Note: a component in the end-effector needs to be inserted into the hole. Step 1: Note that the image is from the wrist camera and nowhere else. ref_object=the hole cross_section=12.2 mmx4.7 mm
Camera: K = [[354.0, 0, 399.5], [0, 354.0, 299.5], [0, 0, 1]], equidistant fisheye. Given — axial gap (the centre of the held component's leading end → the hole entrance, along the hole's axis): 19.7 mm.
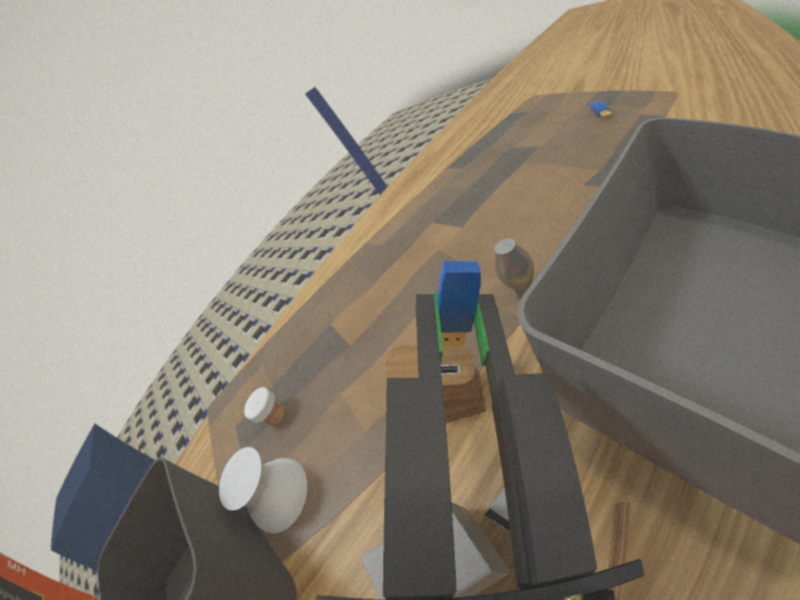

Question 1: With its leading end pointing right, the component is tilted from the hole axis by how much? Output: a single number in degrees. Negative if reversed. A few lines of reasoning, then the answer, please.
Leading end at (450, 343)
30 mm back along its center line: (457, 296)
If it were straight, that would be at (454, 296)
The difference has a component of 2.9 px right
At about 2.42 px/mm, that's 2.9 / 2.42 = 1.2 mm
Its rear end leans asin(1.2 / 30) = 2° that way, so its leading end points left
Answer: -2
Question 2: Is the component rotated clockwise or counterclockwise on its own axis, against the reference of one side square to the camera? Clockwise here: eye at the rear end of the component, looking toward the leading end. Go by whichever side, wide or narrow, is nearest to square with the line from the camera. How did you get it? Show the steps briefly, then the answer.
Across its leading end, its midline runs from (437, 343) to (463, 343)
Square to the camera, that would run from (437, 341) to (463, 345)
So it's rolled about 12° counterclockwise
Answer: Counterclockwise
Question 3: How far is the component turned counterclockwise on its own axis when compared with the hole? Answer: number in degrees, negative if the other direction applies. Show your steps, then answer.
Across its leading end, its midline runs from (437, 343) to (463, 343)
Matched to the hole, that would run from (437, 343) to (463, 343)
So it's rolled about 0°
Answer: 0
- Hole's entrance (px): (446, 369)
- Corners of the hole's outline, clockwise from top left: (434, 366), (458, 365), (458, 372), (435, 373)
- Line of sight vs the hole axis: 37°
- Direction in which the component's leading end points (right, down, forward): [0.00, 0.74, 0.67]
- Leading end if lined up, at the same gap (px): (449, 344)
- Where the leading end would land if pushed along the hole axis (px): (447, 368)
